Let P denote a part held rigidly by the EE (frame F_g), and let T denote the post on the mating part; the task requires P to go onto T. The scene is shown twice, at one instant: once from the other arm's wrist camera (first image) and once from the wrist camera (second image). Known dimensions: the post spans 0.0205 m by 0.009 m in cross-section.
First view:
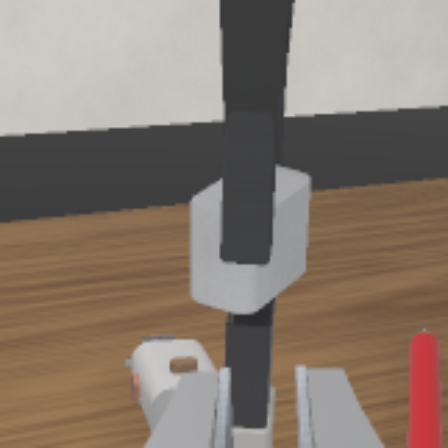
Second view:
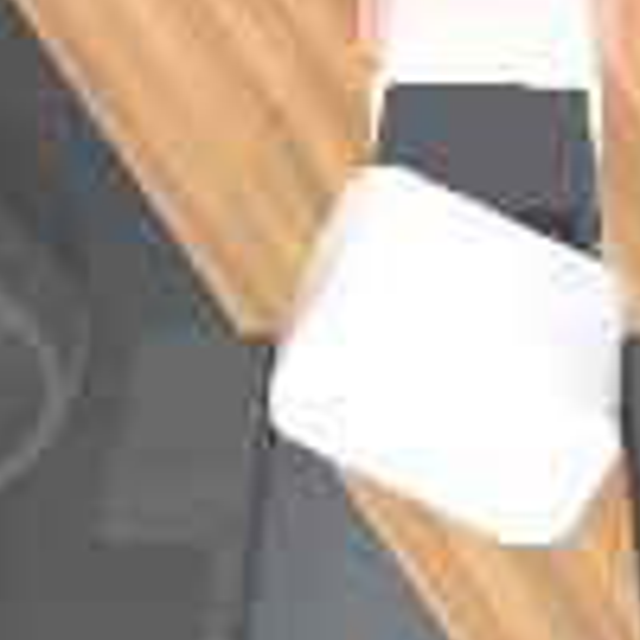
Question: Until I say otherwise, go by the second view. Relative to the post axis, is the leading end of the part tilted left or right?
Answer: right

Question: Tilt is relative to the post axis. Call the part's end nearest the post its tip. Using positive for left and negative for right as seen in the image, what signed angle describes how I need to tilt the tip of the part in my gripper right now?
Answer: 5.0°

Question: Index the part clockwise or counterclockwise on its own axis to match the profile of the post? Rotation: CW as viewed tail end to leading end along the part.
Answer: counterclockwise

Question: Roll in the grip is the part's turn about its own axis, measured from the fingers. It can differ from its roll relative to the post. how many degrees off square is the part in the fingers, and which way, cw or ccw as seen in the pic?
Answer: 25.8° cw
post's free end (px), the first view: (251, 307)
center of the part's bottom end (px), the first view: (249, 282)
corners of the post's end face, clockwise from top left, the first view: (233, 286), (276, 289), (271, 329), (225, 326)
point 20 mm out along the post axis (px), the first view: (255, 212)
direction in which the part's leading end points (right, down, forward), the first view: [-0.06, 0.83, 0.56]
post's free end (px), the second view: (484, 249)
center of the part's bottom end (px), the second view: (467, 280)
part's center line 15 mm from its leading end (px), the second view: (447, 385)
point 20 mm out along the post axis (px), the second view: (481, 386)
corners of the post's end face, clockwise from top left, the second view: (368, 203), (601, 206), (598, 294), (369, 290)
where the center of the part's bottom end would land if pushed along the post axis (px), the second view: (468, 243)
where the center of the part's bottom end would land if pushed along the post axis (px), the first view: (248, 309)

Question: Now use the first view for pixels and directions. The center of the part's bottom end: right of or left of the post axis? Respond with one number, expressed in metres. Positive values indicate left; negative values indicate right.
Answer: 0.0006
